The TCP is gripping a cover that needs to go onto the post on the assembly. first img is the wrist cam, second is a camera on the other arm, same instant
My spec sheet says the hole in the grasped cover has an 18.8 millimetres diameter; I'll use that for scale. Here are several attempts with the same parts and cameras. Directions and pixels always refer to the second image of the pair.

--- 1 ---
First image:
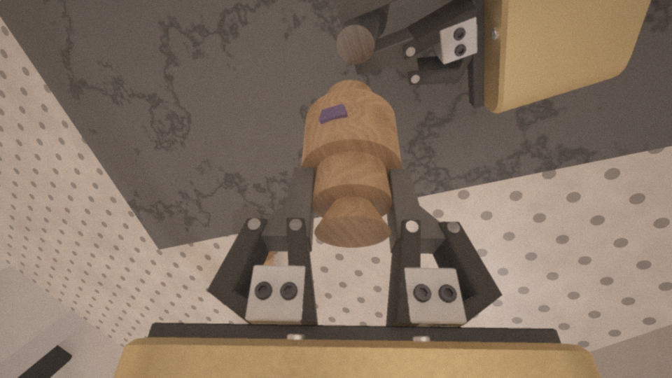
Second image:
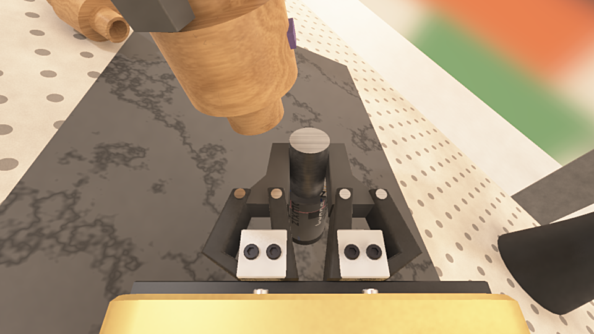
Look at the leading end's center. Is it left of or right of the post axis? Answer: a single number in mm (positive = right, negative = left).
-23.4
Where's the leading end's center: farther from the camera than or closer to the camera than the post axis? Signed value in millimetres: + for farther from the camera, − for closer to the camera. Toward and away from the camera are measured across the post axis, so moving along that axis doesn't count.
11.1
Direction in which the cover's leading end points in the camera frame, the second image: [0.17, 0.62, 0.77]

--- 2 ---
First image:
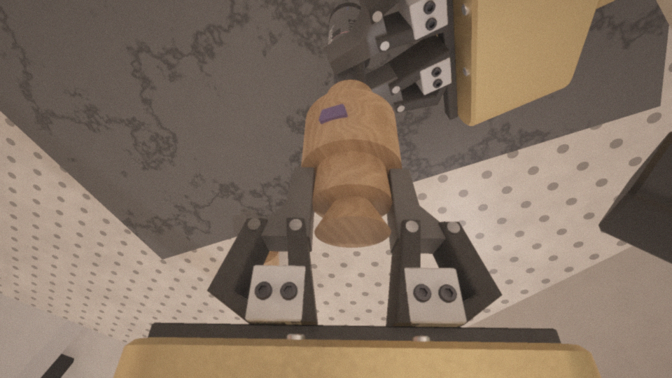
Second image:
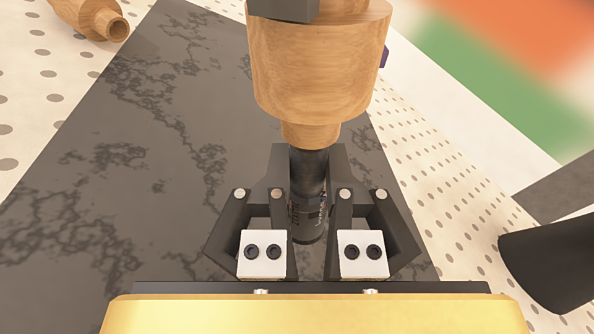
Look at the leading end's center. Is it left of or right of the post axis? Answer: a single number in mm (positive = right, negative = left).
0.0
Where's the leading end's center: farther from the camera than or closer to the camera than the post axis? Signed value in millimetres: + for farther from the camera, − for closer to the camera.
0.0
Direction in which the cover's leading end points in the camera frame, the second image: [-0.01, 0.71, 0.71]

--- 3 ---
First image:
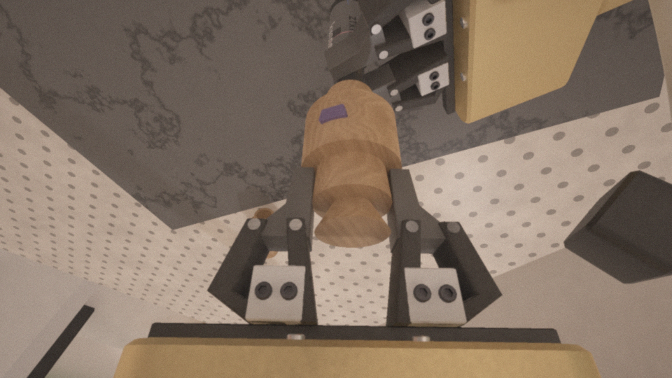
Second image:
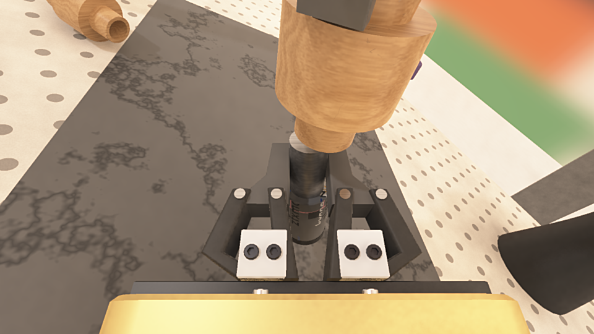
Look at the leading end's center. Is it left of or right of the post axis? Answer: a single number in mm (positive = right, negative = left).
5.8
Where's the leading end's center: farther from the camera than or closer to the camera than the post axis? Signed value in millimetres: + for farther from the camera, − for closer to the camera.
-1.8
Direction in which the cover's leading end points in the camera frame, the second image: [-0.14, 0.66, 0.74]
